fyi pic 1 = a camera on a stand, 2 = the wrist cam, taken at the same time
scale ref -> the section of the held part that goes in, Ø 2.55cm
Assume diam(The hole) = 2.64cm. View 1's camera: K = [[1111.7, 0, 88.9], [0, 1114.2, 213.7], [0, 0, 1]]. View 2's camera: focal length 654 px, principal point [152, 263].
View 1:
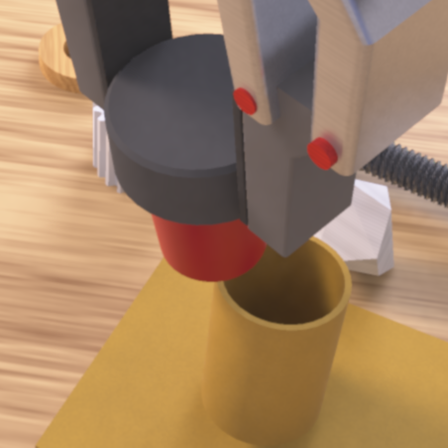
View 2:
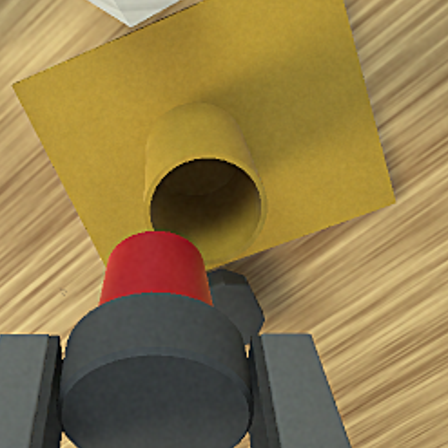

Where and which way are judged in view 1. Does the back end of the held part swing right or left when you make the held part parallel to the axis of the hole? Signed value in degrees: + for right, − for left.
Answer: 7

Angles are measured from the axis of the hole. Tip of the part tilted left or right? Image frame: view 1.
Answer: Right

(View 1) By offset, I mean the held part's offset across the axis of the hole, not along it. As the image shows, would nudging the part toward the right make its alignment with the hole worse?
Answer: No

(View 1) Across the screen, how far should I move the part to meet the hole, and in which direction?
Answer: 15.9 mm to the right

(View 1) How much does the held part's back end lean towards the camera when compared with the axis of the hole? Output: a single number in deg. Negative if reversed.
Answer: 8

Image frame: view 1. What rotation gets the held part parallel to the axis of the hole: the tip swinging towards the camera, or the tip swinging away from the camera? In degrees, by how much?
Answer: towards, 8 degrees

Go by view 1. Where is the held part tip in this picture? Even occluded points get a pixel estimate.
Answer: [213, 237]

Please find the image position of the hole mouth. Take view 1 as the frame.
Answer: [283, 276]

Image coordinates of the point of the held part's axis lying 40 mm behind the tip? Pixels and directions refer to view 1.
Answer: [201, 108]

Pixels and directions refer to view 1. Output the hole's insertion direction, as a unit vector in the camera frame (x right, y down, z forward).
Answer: [0.00, 0.70, 0.72]

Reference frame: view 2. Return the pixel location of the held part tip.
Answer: [155, 270]

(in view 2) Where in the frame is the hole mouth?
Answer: [205, 211]

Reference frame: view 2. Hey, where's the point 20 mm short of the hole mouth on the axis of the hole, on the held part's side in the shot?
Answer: [212, 249]

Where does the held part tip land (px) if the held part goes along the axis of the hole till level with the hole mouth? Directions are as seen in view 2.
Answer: [155, 251]

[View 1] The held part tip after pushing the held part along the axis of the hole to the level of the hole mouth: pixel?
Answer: [209, 267]

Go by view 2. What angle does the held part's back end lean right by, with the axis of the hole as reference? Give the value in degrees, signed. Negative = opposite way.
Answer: -1

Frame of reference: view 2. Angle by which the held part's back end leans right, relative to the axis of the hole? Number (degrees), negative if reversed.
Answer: -1

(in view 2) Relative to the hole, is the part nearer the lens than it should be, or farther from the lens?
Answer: Farther

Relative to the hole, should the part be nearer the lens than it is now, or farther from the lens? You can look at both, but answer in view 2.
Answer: Nearer

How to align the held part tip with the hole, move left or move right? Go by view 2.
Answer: right

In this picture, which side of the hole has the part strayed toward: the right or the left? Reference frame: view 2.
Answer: It has strayed toward the left.
